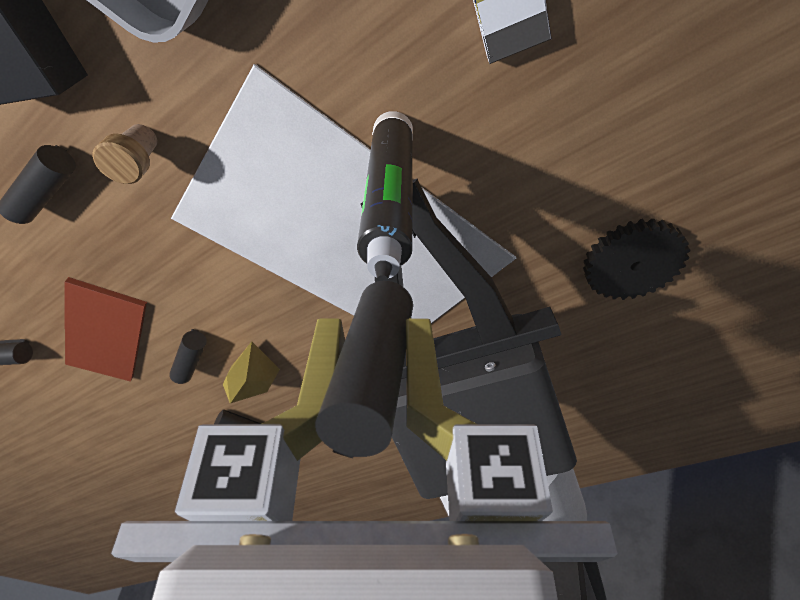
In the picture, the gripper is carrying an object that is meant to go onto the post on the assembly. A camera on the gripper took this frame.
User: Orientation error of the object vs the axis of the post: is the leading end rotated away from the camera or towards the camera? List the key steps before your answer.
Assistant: If it were straight, the object would be seen about 46° from end-on
It's seen about 34° from end-on
Its back end leans 46 - 34 = 12° towards the camera, so its leading end points away from the camera
=> Away

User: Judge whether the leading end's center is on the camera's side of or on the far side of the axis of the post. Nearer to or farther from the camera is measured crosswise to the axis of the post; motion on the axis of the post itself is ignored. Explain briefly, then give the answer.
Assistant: Leading end at (386, 303), post at (382, 279)
Gap along the axis ≈ 8.4 mm
Pushed straight on, it lands at (388, 283)
Its miss has a component of 3.4 px away from the camera
Scale that way ≈ 2.42 px/mm
Offset = 3.4 / 2.42 = 1.4 mm
=> Far side

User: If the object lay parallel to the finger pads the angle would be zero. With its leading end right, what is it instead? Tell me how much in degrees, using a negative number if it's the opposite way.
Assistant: 7

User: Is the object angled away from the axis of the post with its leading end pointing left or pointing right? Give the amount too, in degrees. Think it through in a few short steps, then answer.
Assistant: Leading end at (386, 303)
30 mm back along its center line: (368, 373)
If it were straight, that would be at (381, 393)
The difference has a component of 14.2 px left
At about 4.25 px/mm, that's 14.2 / 4.25 = 3.3 mm
Its back end leans asin(3.3 / 30) = 6° that way, so its leading end points right
=> Right, 6°
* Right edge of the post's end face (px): (388, 279)
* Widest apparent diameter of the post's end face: 11 px
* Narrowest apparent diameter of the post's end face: 8 px
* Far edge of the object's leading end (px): (384, 324)
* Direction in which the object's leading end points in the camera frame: [0.11, -0.52, 0.85]
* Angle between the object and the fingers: 23°
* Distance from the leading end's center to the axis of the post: 2.2 mm
